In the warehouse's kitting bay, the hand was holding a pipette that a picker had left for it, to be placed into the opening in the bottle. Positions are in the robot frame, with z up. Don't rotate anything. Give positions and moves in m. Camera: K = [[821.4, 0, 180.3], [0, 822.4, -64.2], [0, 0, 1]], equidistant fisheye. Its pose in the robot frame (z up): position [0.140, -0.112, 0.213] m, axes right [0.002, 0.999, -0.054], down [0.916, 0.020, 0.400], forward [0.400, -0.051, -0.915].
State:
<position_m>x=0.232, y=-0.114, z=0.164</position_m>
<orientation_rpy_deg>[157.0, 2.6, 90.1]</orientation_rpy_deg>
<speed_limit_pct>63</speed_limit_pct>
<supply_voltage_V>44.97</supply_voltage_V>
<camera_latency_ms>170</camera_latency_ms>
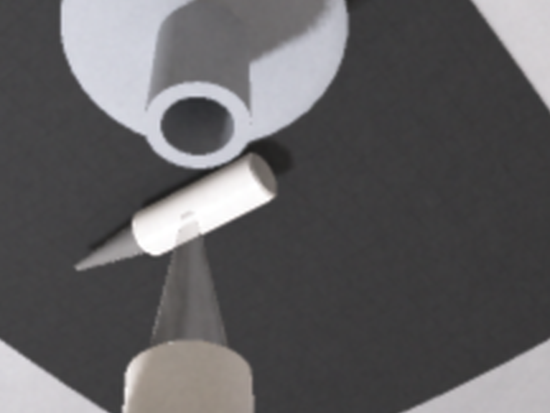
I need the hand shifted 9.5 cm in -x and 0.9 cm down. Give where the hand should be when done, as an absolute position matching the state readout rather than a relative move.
x=0.137, y=-0.114, z=0.155
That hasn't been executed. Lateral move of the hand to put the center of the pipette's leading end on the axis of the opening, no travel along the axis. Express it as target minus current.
x=0.006, y=0.000, z=0.000
